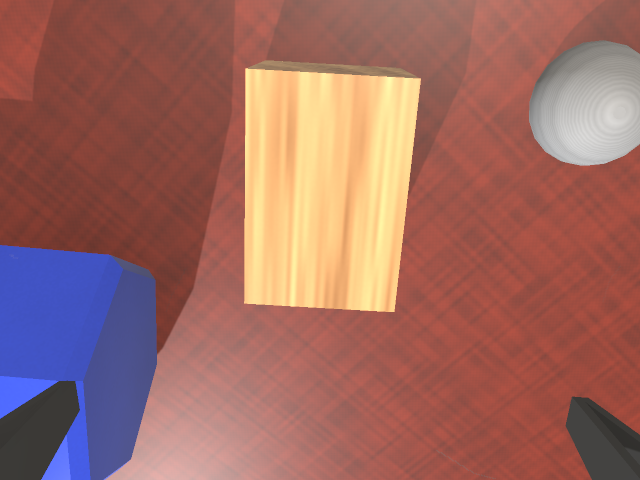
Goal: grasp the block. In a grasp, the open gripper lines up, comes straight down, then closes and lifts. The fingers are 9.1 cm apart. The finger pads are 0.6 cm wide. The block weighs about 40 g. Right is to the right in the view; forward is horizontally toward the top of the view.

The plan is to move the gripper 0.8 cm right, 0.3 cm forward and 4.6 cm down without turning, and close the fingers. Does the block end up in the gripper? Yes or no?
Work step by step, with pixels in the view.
Open fingertips: (182, 278) and (531, 288)
Their height above the table: 2.0 cm
Way in: clear.
The fingers overlap it by 1.5 cm from their tips.
Width at the pads: 3.5 cm
Once gripped, the pads press on it head-on.
Weight: about 40 g
Center of mass: (326, 179), 2.6 cm horizontally from the middle of where it's gripped
The pads can hold that.
Answer: Yes

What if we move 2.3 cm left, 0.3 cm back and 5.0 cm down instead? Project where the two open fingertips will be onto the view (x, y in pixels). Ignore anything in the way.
(74, 293) and (408, 303)

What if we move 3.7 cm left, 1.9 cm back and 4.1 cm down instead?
(19, 357) and (357, 368)
